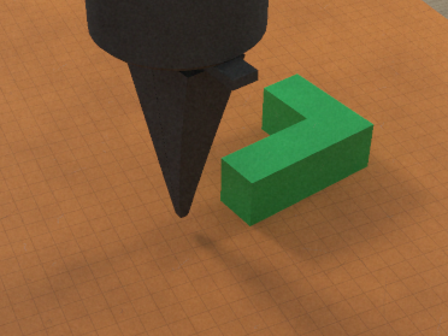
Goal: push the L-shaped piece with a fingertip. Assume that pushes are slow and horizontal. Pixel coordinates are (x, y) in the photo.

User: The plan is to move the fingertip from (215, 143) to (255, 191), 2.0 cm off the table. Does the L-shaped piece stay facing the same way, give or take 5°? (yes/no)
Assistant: no
